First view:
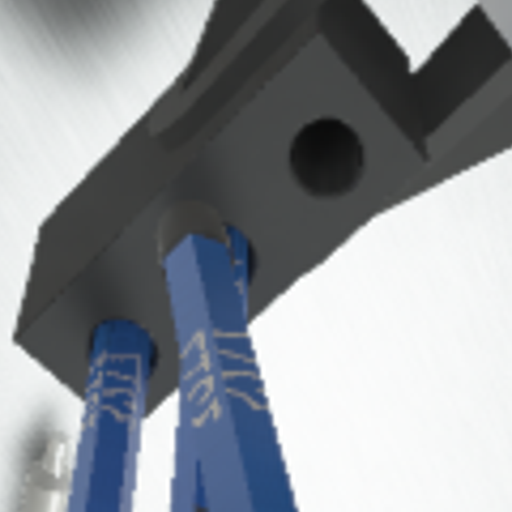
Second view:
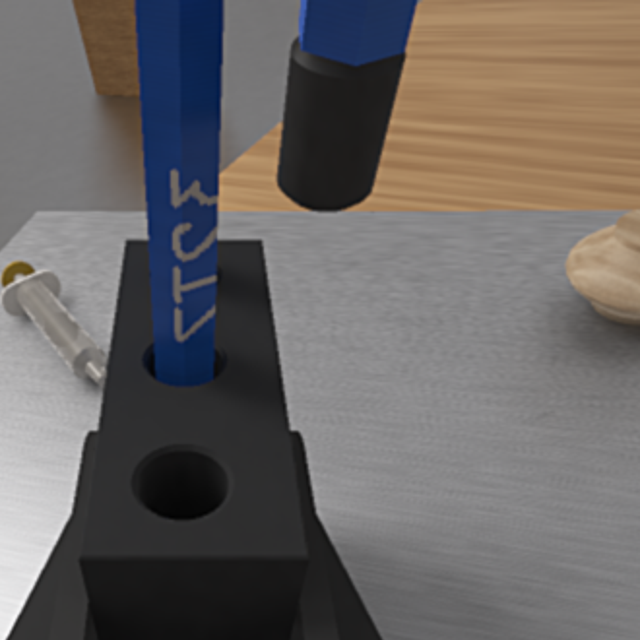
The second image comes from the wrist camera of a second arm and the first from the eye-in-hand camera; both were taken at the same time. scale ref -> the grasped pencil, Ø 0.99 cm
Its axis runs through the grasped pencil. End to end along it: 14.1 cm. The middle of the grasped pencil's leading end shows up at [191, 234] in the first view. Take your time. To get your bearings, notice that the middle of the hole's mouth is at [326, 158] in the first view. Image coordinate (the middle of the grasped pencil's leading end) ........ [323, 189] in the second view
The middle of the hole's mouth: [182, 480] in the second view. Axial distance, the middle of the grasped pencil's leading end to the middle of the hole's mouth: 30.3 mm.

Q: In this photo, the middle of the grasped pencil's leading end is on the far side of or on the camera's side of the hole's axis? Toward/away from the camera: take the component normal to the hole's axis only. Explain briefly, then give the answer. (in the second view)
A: The second view: leading end at [323, 189], hole at [182, 480]
The first view: leading end at [191, 234], hole at [326, 158]
Let g be the gap along the axis, d the offset away from the second view's camera, and s the offset to the right in the second view
s ≈ 13.3 mm
In the second view it looks 30.0 mm out along the axis: 0.66 g + 0.75 d - 0.1 s = 30.0
In the first view it looks -20.1 mm across the axis (right is positive): -0.85 d - 0.53 s = -20.1
Solving: g = 30.0 mm, d = 15.4 mm
So: Far side

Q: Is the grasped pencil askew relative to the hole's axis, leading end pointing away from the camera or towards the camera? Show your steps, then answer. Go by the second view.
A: Leading end at [323, 189]
10 mm back along its center line: [341, 88]
If it were straight, that would be at [339, 81]
The difference has a component of 5.7 px towards the camera
At about 3.63 px/mm, that's 5.7 / 3.63 = 1.6 mm
Its back end leans asin(1.6 / 10) = 9° that way, so its leading end points away from the camera
So: Away

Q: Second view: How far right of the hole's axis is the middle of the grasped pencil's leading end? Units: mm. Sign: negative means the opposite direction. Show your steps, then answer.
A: Leading end at [323, 189], hole at [182, 480]
Gap along the axis ≈ 30.3 mm
Pushed straight in, it lands at [290, 405]
Its miss has a component of 101.0 px right
Scale that way ≈ 7.58 px/mm
Offset = 101.0 / 7.58 = 13.3 mm
So: 13.3

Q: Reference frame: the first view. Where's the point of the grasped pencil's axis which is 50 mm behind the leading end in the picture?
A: [224, 382]

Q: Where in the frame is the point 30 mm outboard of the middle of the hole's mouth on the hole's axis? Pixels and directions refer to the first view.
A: [332, 244]

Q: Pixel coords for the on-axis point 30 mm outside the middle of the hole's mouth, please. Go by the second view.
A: [178, 260]

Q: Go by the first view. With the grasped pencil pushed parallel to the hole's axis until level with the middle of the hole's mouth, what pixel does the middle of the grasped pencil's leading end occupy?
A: [198, 147]

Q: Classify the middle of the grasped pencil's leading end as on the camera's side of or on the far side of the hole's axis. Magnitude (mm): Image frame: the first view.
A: Camera's side, 0.8 mm
